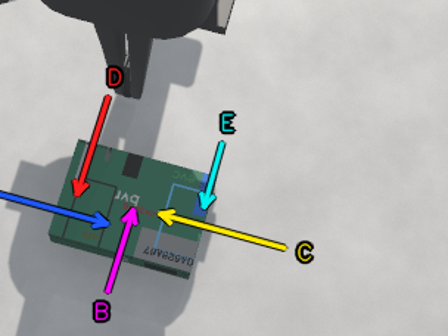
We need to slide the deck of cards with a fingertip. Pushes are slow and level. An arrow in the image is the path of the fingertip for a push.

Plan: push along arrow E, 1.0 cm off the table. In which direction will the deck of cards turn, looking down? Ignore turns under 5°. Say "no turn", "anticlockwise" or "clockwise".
clockwise

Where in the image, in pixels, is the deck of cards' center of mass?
[133, 209]

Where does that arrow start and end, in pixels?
From [222, 143] to [204, 206]
